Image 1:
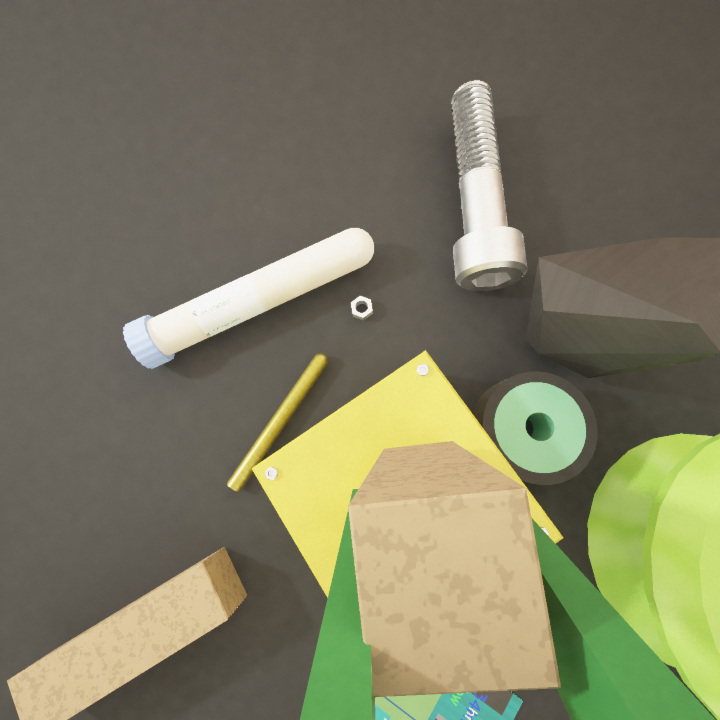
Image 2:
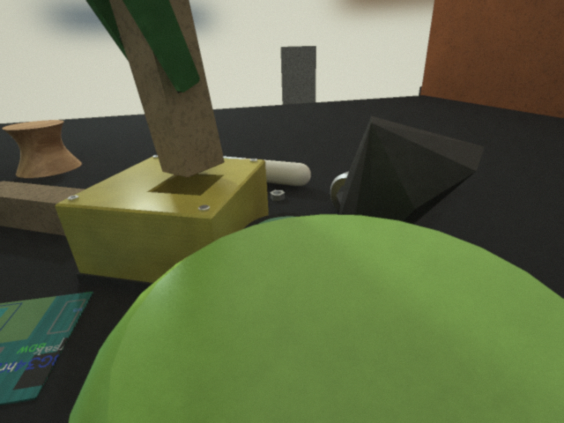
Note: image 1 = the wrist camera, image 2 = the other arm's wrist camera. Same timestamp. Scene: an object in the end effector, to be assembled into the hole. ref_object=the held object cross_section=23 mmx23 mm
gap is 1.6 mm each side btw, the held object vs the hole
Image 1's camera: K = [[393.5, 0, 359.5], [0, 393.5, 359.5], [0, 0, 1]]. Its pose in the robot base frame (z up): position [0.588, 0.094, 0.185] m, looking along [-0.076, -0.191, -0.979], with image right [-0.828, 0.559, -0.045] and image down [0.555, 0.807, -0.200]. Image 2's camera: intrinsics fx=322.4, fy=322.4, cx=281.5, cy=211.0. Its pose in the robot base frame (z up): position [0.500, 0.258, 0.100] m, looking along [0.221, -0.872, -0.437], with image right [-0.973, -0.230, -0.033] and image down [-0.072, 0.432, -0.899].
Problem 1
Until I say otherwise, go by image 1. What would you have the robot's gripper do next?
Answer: Tilt the object's back end 4° right and 4° up in the image, pivoting on its tip. Twist it 27° counterclockwise, as seen from its back end. Move the object 4.9 mm right and 7.0 mm down in the image. Then slide it straight in.
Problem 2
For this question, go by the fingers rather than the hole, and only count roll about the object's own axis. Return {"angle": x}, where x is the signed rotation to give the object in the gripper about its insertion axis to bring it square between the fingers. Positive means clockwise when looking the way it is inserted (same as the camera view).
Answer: {"angle": 4}
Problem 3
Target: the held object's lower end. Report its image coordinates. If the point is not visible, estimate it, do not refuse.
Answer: [422, 479]
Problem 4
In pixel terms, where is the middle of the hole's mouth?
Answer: [436, 499]
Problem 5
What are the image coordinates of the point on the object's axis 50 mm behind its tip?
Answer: [432, 521]
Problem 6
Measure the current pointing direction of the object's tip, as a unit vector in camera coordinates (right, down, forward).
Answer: [0.12, 0.13, 0.98]
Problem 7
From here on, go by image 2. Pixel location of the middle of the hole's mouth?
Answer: [187, 183]
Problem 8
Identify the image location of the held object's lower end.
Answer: [193, 167]
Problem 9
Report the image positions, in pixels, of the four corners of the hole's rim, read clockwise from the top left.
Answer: [149, 191], [177, 173], [222, 175], [199, 194]
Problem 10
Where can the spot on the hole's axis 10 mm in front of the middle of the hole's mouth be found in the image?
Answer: [184, 163]
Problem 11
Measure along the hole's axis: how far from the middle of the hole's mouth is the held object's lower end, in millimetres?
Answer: 5.3 mm
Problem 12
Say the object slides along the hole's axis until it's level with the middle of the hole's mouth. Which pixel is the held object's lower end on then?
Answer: [195, 177]
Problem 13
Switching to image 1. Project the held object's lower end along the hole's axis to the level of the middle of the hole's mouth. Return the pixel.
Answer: [420, 478]
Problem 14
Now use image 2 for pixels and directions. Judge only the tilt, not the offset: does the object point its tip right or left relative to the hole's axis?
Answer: right
